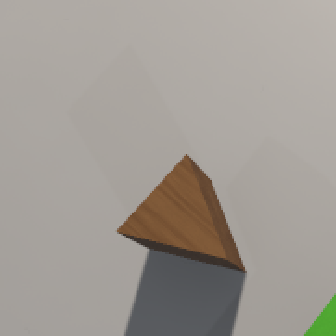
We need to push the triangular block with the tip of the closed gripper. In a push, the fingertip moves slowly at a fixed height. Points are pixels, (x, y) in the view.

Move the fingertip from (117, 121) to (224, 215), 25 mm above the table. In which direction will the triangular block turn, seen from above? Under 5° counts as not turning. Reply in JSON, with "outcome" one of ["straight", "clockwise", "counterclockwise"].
{"outcome": "clockwise"}
